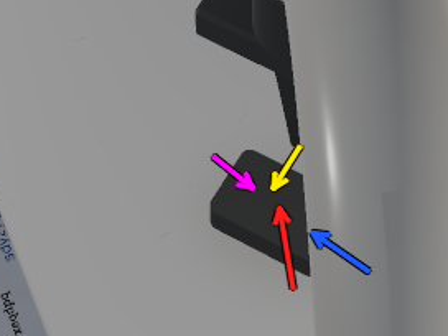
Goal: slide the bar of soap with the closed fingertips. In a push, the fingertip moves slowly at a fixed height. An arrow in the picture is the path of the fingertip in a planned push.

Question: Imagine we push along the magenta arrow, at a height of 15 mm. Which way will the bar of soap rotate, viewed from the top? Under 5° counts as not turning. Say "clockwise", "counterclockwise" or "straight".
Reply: straight
